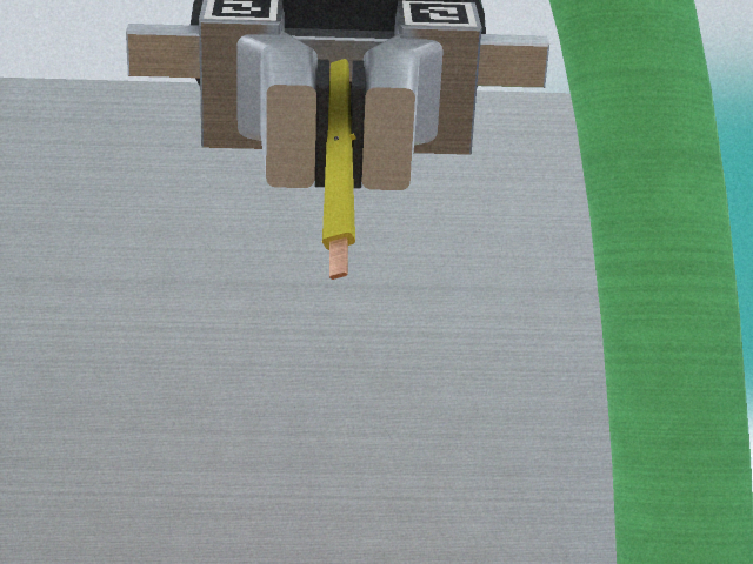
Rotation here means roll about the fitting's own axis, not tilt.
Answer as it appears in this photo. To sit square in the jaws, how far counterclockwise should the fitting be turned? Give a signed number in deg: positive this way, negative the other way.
-23
